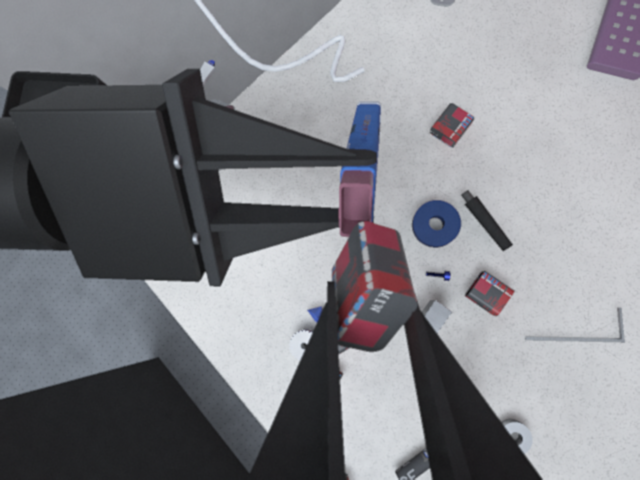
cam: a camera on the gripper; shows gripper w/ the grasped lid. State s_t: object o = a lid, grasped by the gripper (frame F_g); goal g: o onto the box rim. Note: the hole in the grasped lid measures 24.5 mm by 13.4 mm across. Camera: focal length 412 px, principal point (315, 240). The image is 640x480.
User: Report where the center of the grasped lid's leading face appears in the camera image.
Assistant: (364, 254)
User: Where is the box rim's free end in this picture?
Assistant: (355, 211)
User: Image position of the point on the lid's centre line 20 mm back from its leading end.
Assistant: (370, 297)
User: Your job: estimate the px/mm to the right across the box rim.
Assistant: 2.7
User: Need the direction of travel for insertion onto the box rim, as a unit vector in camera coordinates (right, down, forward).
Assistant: [0.15, -0.55, 0.82]
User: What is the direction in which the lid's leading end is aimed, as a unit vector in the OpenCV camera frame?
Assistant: [0.00, -0.65, 0.76]
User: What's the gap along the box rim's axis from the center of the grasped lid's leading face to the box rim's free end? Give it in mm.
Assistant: 12.9 mm
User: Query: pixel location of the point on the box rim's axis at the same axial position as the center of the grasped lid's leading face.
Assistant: (352, 230)
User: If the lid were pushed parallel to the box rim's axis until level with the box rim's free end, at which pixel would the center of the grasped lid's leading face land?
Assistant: (366, 234)
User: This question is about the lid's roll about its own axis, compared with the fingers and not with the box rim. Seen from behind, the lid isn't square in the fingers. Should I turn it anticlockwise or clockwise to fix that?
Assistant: anticlockwise
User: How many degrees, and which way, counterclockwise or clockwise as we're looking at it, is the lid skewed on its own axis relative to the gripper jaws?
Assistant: 20 degrees clockwise
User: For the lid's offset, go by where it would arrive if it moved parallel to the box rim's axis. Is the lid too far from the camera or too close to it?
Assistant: Too far from the camera, by 9.3 mm.
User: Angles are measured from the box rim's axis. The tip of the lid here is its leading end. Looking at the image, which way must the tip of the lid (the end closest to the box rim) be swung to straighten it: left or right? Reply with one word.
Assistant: right
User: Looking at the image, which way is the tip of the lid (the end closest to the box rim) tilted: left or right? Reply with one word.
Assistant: left
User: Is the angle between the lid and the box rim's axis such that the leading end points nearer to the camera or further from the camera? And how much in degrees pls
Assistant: 6° nearer
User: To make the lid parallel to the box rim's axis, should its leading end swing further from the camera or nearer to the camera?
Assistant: further
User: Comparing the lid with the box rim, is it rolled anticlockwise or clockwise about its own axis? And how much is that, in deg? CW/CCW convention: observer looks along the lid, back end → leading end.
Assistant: 22° clockwise
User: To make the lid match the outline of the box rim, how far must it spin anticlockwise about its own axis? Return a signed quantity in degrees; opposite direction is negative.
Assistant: 22
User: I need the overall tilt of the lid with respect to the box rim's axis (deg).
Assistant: 11
